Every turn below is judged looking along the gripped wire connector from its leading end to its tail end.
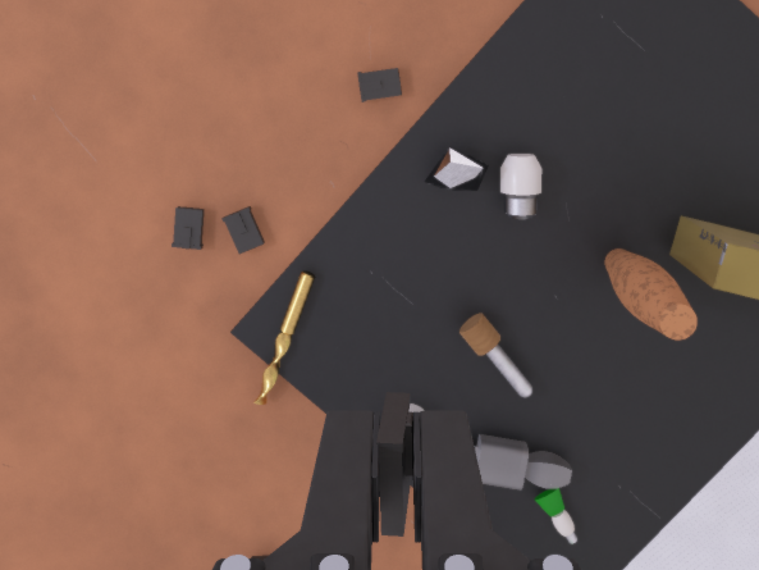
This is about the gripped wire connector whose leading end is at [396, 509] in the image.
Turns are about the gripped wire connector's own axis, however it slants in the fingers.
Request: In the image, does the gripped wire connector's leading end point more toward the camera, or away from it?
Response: away
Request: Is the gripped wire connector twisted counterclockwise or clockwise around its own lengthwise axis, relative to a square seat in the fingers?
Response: counterclockwise
